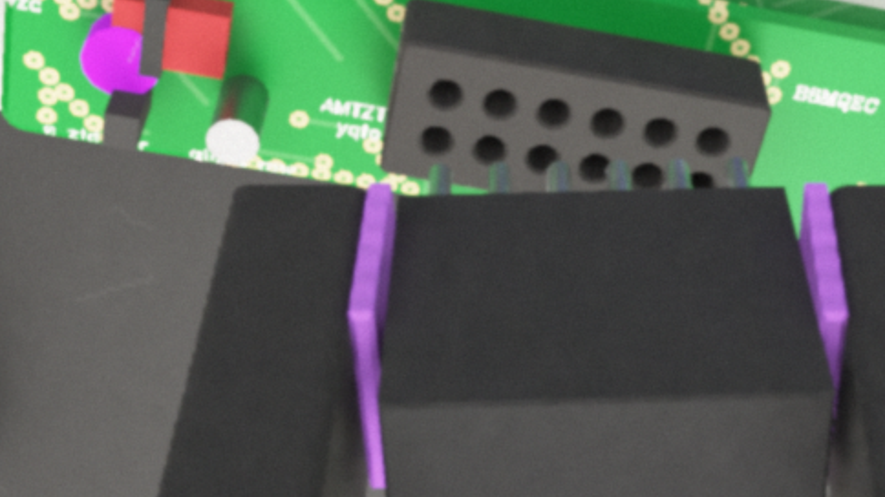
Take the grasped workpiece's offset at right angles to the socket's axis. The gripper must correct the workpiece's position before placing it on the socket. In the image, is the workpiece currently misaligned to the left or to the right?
To the right

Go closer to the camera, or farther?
Farther.

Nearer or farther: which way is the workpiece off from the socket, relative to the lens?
Nearer

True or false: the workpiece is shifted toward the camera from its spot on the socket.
True

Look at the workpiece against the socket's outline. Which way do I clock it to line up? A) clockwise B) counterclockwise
A
